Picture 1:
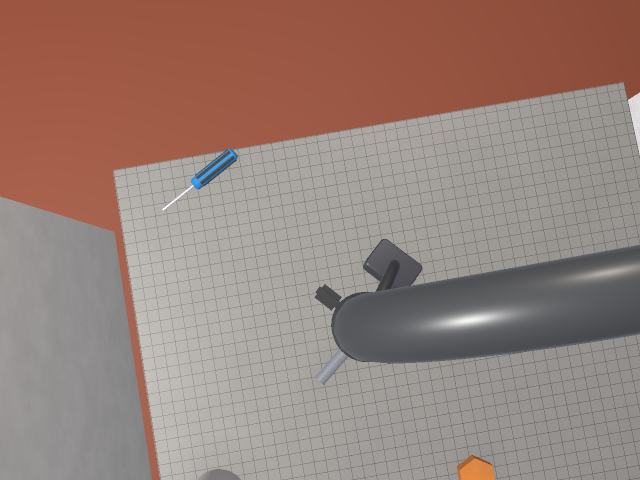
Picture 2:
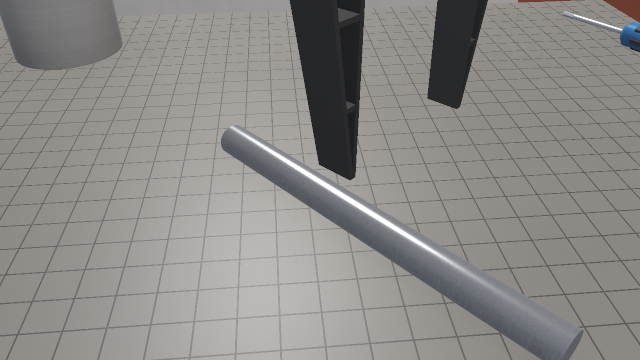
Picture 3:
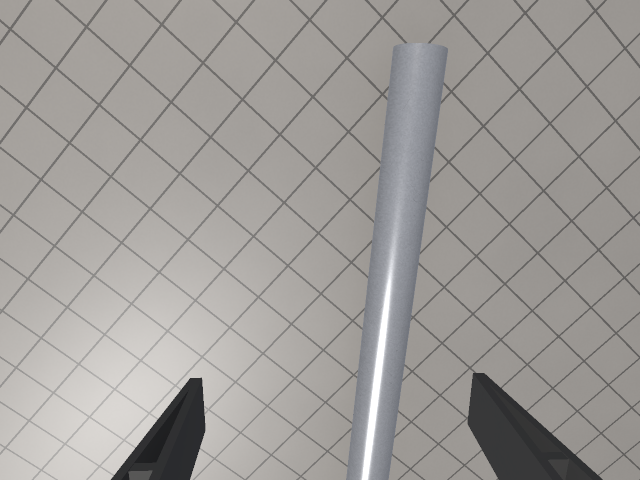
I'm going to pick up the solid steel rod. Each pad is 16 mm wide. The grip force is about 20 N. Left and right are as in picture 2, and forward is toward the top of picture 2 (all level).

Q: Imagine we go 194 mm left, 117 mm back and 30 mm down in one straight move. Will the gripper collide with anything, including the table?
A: Yes.
